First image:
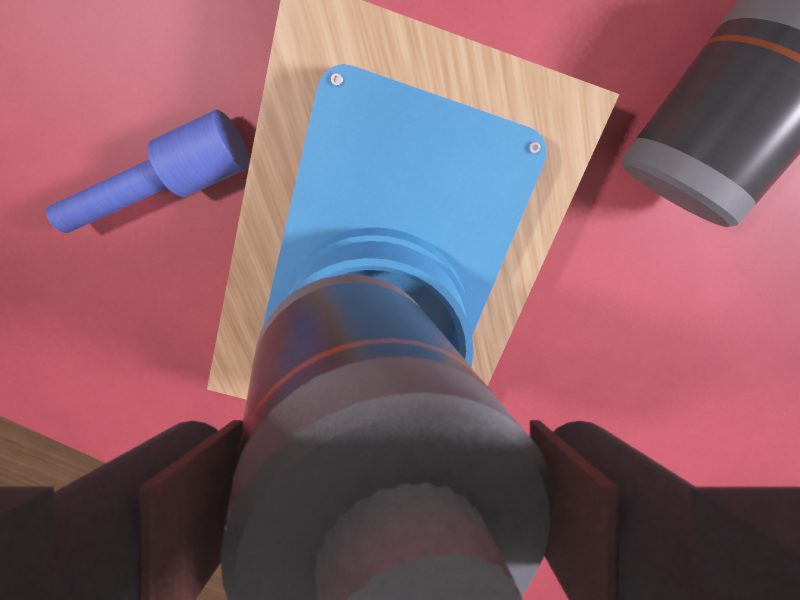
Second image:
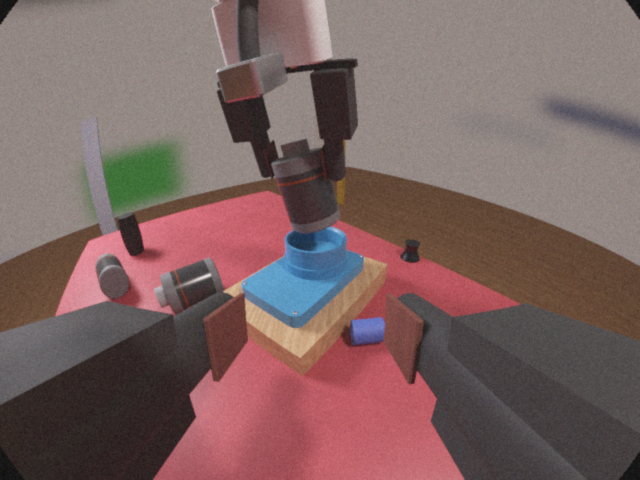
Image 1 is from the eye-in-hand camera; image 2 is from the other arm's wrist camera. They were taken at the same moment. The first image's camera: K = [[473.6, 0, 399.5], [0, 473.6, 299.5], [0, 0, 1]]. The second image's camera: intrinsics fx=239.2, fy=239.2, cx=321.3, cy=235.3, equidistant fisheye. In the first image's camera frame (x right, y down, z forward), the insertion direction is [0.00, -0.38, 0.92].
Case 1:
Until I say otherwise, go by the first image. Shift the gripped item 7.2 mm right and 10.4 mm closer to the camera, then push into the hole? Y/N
No. That move goes the wrong way. Tilt the gripped item's rear end 12° left and 7° farther from the camera, pivoting on its leading end. Move the gripped item 7.2 mm right and 10.4 mm farther from the camera. Then push it straight in.
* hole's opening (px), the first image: (372, 355)
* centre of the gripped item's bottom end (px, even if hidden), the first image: (347, 359)
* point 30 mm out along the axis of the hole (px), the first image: (366, 408)
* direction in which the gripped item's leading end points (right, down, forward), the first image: [-0.22, -0.29, 0.93]
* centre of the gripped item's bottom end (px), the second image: (316, 222)
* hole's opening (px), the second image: (315, 237)
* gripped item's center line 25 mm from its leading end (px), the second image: (309, 198)
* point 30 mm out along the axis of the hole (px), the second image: (315, 211)
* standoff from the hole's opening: 22.9 mm
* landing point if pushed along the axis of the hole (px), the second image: (316, 242)
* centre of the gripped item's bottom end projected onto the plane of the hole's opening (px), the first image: (354, 323)
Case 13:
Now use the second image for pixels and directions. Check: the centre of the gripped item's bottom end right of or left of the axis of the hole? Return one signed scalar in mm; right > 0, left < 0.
1.0
